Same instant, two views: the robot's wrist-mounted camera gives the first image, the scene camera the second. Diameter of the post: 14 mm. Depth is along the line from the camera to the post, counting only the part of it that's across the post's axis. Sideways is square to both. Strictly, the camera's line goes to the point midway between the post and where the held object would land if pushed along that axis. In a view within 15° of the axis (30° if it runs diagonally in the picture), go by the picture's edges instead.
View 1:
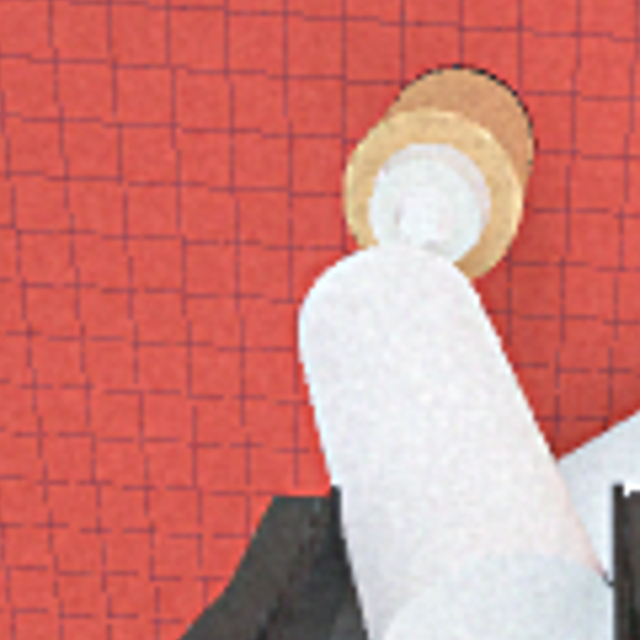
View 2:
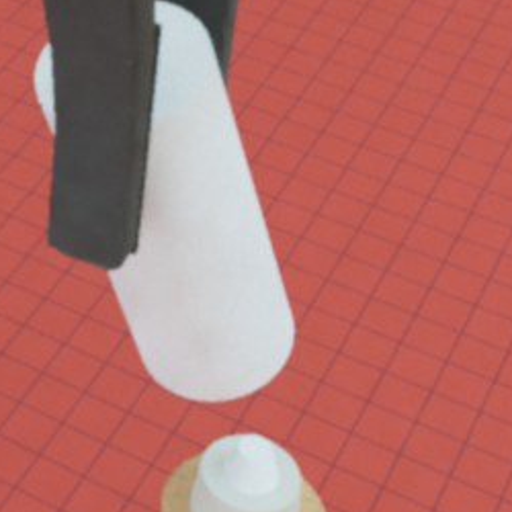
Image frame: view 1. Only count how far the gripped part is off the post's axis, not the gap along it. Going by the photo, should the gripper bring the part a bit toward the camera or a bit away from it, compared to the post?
A bit toward the camera, 7.4 mm.

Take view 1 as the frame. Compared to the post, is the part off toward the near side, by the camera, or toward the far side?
Toward the far side, 7.4 mm.

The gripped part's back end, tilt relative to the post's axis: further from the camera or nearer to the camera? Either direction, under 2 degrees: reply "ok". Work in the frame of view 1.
further

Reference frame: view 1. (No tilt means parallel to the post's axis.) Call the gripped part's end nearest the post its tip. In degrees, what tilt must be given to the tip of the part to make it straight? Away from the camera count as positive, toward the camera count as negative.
+3°

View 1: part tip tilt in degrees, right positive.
-20
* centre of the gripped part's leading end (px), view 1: (390, 329)
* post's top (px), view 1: (419, 225)
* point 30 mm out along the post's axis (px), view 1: (382, 301)
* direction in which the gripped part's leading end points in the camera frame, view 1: [-0.28, -0.59, 0.76]
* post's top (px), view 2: (254, 447)
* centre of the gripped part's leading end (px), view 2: (215, 335)
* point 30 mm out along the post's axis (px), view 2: (284, 276)
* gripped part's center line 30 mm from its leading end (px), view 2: (164, 188)
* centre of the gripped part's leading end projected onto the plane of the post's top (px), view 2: (204, 416)
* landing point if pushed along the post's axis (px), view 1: (408, 290)
